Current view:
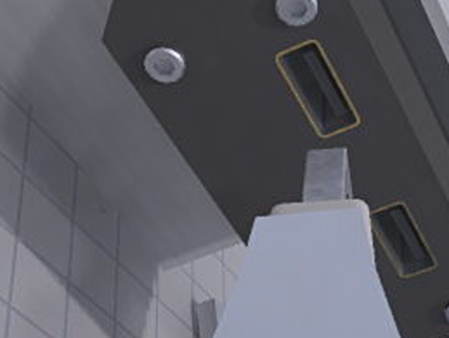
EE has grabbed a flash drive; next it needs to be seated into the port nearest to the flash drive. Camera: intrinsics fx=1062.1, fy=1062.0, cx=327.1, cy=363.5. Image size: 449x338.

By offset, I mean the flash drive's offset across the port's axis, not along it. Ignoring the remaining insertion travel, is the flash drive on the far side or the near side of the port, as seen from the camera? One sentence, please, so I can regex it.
It is on the far side.
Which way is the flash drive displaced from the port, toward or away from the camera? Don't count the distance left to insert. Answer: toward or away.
away
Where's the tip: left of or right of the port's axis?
right
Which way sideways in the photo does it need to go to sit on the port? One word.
left
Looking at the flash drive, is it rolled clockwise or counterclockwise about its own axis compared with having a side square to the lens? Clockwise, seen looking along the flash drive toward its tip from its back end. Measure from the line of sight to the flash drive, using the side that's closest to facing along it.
counterclockwise
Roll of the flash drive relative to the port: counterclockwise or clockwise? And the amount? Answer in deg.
clockwise, 19°
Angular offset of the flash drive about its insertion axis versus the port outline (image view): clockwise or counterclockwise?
clockwise
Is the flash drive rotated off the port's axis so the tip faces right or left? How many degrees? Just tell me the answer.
right, 2°
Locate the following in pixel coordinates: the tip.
(332, 191)
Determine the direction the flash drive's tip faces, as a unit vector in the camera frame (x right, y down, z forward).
[0.04, -0.73, 0.68]
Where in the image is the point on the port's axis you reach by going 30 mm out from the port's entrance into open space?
(314, 253)
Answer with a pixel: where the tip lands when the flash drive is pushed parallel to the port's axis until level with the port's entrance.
(333, 116)
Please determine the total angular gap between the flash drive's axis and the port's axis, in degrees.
2°
